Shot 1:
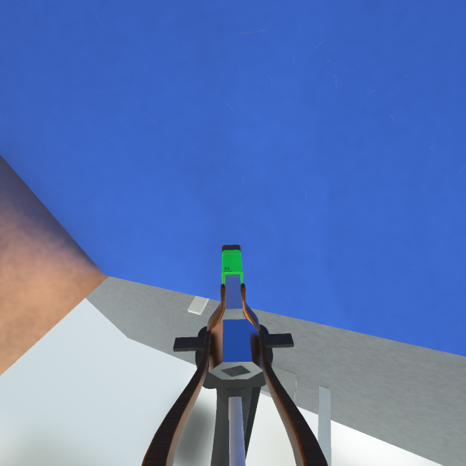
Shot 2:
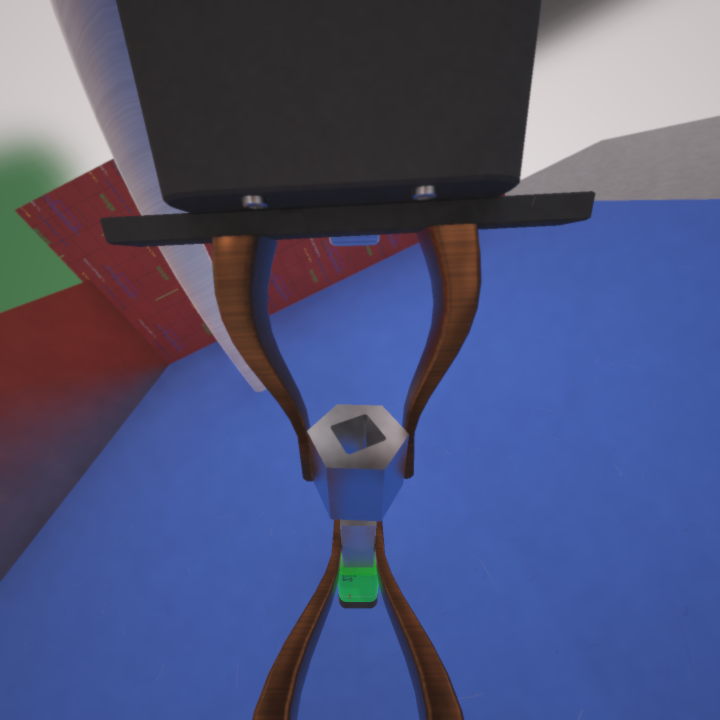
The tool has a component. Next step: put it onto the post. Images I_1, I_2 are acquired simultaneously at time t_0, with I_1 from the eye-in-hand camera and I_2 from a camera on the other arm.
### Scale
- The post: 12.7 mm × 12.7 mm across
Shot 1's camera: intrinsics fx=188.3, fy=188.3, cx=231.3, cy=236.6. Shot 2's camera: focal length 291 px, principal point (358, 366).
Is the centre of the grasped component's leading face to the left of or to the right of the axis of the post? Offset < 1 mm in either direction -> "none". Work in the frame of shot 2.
none
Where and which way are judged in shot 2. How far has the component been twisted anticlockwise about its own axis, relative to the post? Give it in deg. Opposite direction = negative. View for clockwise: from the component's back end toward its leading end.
27.4
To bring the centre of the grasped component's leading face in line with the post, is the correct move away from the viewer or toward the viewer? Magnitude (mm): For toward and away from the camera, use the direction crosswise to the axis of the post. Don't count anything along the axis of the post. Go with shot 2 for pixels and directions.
Toward, 1.7 mm
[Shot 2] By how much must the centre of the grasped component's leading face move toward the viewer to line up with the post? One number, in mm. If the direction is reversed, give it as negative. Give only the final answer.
1.7
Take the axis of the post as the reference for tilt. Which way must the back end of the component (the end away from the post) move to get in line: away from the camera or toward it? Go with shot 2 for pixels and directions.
Toward it
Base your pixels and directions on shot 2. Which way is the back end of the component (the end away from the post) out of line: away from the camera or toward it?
Away from the camera
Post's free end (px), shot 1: (233, 313)
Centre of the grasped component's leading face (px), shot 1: (234, 329)
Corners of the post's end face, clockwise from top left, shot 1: (224, 309), (243, 308), (242, 317), (225, 318)
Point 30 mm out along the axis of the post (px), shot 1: (235, 361)
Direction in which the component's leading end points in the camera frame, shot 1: [-0.03, -0.61, 0.80]
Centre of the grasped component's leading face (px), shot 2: (357, 483)
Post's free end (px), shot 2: (358, 508)
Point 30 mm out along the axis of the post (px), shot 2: (358, 451)
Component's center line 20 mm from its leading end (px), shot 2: (357, 440)
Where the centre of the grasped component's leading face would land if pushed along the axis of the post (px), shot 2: (357, 504)
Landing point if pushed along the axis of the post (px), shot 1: (233, 312)
